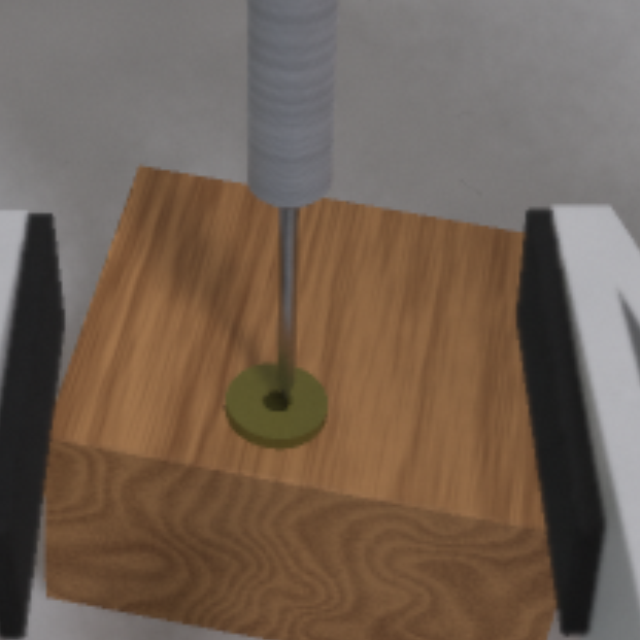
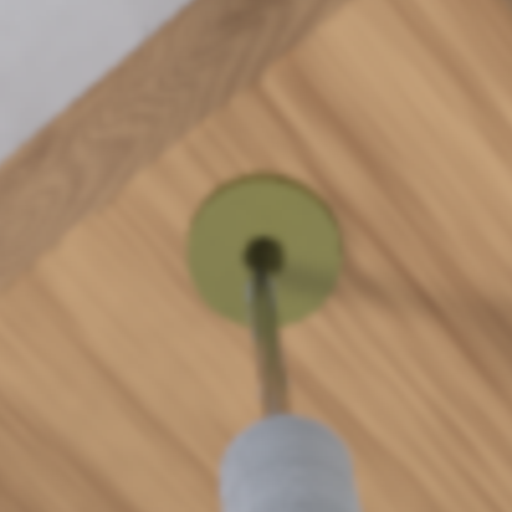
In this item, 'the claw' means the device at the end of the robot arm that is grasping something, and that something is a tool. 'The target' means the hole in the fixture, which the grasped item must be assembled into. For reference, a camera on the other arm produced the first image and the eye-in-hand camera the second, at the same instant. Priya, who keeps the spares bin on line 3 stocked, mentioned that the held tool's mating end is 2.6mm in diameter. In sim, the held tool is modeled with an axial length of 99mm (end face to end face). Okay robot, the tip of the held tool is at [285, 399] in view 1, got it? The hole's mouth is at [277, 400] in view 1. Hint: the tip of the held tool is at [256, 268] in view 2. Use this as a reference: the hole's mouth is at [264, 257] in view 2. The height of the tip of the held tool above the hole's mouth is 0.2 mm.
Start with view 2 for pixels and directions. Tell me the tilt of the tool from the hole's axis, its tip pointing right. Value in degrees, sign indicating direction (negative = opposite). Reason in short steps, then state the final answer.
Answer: Tip at [256, 268]
30 mm back along its center line: [278, 422]
If it were straight, that would be at [248, 429]
The difference has a component of 29.6 px right
At about 12.0 px/mm, that's 29.6 / 12.0 = 2.5 mm
Its rear end leans asin(2.5 / 30) = 5° that way, so its tip points left
Answer: -5

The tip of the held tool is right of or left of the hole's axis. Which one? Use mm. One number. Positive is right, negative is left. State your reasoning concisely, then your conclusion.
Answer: Tip at [256, 268], hole at [264, 257]
Gap along the axis ≈ 0.2 mm
Pushed straight in, it lands at [256, 267]
Its miss has a component of 6.8 px left
Scale that way ≈ 10.76 px/mm
Offset = 6.8 / 10.76 = 0.6 mm
Answer: -0.6

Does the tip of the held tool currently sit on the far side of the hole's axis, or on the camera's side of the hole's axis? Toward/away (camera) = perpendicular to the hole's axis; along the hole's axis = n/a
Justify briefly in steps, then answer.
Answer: View 2: tip at [256, 268], hole at [264, 257]
View 1: tip at [285, 399], hole at [277, 400]
Let g be the gap along the axis, d the offset away from view 2's camera, and s the offset to the right in view 2
s ≈ -0.6 mm
In view 2 it looks 1.0 mm out along the axis: 0.42 g + 0.91 d = 1.0
In view 1 it looks 0.3 mm out along the axis: 0.68 g + 0.5 d + 0.54 s = 0.3
Solving: g = 0.2 mm, d = 1.0 mm
Answer: far side

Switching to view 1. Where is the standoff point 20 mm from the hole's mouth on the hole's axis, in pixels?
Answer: [288, 299]

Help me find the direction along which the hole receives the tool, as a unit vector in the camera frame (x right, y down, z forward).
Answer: [-0.07, 0.69, 0.72]

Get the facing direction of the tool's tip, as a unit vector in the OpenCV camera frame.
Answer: [0.00, 0.73, 0.69]

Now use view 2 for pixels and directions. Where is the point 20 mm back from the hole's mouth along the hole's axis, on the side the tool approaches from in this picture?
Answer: [259, 360]

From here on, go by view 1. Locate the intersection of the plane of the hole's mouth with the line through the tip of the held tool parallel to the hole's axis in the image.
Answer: [285, 399]
